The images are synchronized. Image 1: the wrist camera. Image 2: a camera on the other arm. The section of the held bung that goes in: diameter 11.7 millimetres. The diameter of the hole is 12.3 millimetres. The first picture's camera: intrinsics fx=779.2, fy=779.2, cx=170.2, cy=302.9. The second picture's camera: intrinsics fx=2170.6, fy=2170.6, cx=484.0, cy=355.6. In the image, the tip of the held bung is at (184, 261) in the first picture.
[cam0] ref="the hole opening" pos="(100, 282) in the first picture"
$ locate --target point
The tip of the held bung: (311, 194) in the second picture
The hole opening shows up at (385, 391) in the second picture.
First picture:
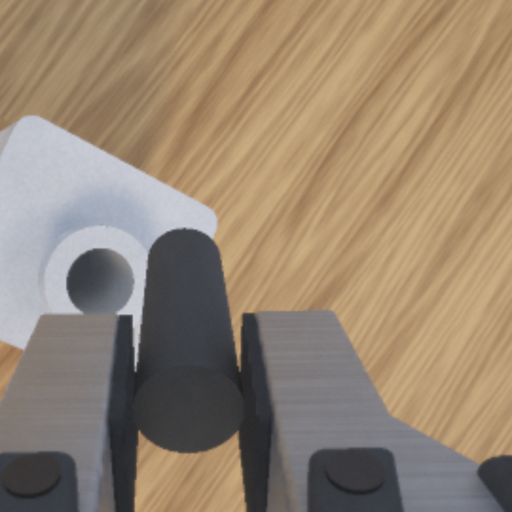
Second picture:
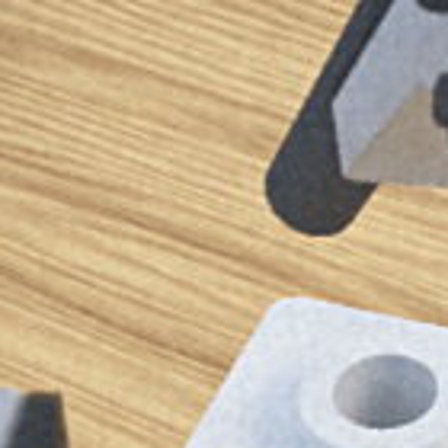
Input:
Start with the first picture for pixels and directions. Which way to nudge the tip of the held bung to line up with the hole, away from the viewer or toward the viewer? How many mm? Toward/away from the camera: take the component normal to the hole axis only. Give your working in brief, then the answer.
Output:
The first picture: tip at (184, 261), hole at (100, 282)
The second picture: tip at (311, 194), hole at (385, 391)
Let g be the gap along the axis, d the offset away from the first picture's camera, and s the offset downward in the first picture
s ≈ -7.7 mm
In the first picture it looks 9.9 mm out along the axis: 0.26 g + 0.96 d + 0.1 s = 9.9
In the second picture it looks 22.2 mm out along the axis: 0.71 g + 0.67 d - 0.23 s = 22.2
Solving: g = 24.6 mm, d = 4.5 mm
=> Toward, 4.5 mm
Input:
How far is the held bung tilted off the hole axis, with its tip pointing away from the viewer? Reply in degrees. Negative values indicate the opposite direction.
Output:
9
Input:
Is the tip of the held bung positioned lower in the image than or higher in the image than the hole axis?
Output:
Higher
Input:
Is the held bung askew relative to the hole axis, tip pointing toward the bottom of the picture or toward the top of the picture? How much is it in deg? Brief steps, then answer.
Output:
Tip at (184, 261)
30 mm back along its center line: (187, 383)
If it were straight, that would be at (274, 283)
The difference has a component of 123.6 px toward the bottom of the picture
At about 8.76 px/mm, that's 123.6 / 8.76 = 14.1 mm
Its tail end leans asin(14.1 / 30) = 28° that way, so its tip points toward the top of the picture
=> Up, 28°
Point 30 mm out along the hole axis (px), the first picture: (151, 306)
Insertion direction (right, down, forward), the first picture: [-0.32, -0.13, 0.94]
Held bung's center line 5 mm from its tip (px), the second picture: (326, 169)
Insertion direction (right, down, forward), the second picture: [0.04, 0.71, 0.70]
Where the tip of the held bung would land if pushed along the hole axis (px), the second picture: (331, 356)
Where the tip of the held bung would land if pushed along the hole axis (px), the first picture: (137, 249)
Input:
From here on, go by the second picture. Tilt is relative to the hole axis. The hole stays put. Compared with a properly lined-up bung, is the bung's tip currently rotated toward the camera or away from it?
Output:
The tip is rotated 19° away from the camera.
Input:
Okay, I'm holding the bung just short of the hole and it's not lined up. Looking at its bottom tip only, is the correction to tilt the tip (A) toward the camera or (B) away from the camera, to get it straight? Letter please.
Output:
A
